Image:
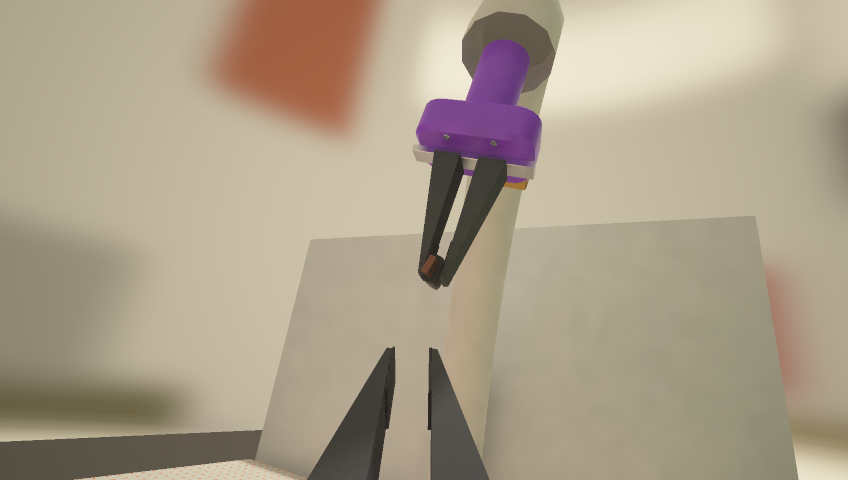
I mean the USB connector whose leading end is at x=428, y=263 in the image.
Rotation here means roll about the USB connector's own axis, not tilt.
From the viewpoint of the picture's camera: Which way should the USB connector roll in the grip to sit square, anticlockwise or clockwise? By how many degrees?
15° anticlockwise
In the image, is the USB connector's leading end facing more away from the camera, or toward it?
Toward
